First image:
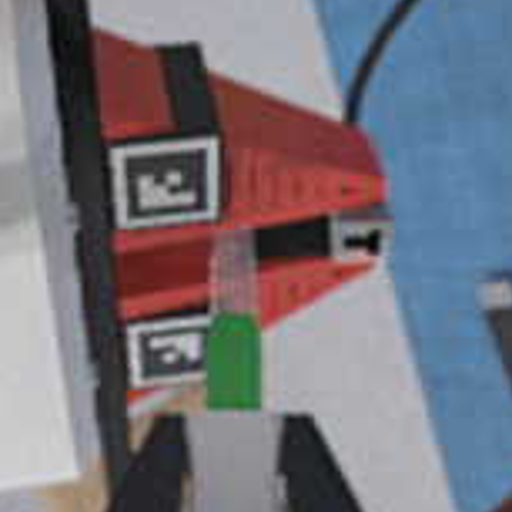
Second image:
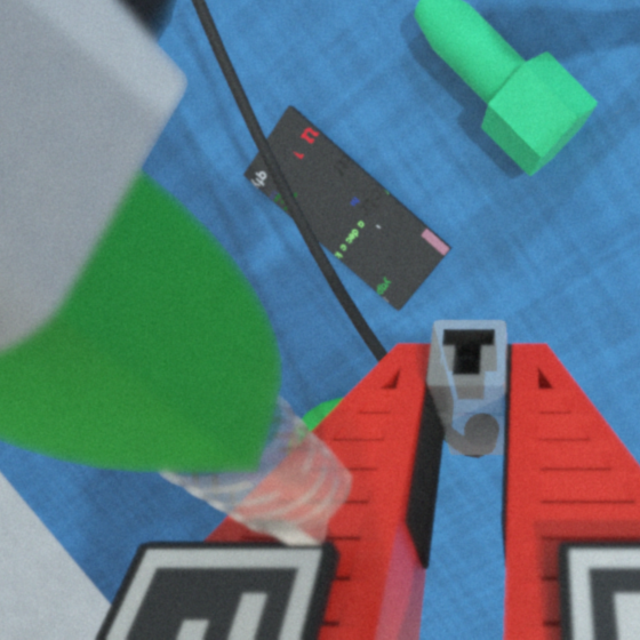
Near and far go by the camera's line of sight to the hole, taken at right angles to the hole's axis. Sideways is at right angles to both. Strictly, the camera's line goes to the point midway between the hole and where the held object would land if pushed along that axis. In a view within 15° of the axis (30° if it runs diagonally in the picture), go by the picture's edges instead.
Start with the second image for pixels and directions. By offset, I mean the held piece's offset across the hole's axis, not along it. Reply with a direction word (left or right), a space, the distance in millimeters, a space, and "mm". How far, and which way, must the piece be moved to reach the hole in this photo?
right 19 mm
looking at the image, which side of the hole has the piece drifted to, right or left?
left
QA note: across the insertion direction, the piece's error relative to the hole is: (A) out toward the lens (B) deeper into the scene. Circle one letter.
A
